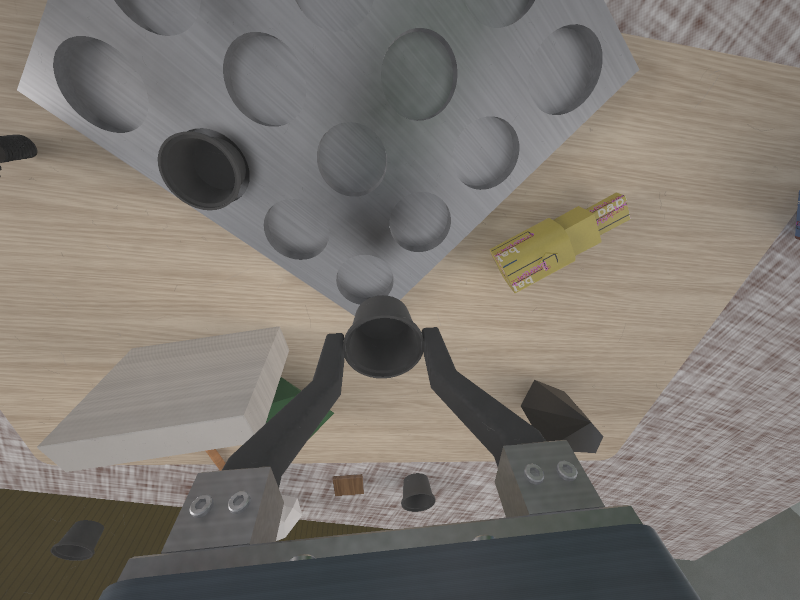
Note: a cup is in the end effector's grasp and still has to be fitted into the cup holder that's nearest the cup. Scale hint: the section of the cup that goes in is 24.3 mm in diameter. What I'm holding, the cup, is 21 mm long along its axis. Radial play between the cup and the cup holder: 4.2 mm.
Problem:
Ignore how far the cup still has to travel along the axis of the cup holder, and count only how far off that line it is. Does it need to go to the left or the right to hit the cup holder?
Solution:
left
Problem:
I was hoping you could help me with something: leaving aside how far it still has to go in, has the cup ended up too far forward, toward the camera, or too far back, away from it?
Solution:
forward
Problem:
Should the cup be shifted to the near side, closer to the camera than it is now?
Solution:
No
